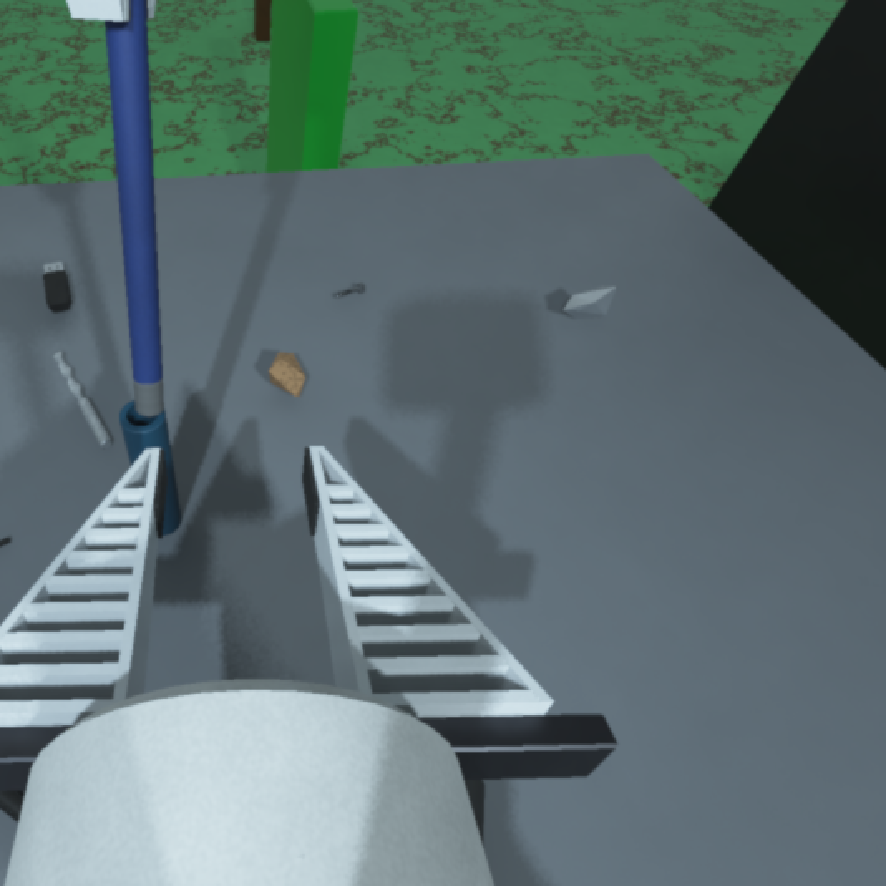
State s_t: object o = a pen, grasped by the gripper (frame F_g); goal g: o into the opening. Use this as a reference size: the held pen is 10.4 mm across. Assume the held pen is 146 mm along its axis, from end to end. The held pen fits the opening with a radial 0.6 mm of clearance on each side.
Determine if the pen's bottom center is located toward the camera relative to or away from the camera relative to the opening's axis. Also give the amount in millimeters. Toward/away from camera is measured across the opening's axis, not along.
away, 0.3 mm
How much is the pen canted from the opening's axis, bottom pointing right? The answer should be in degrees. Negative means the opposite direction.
-6
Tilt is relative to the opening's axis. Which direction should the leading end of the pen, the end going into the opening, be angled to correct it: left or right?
right
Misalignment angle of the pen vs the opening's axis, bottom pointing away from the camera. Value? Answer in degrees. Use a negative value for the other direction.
-13
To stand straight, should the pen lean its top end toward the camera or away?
toward
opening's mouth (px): [142, 414]
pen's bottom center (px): [149, 410]
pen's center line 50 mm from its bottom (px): [142, 281]
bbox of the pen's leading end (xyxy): [138, 403, 161, 416]
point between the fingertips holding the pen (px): [114, 18]
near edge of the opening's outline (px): [144, 426]
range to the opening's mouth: 21.9 cm
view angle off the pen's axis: 55°
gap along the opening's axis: 1.2 mm
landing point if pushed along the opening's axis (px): [150, 412]
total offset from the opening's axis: 3.1 mm
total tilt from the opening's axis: 14°
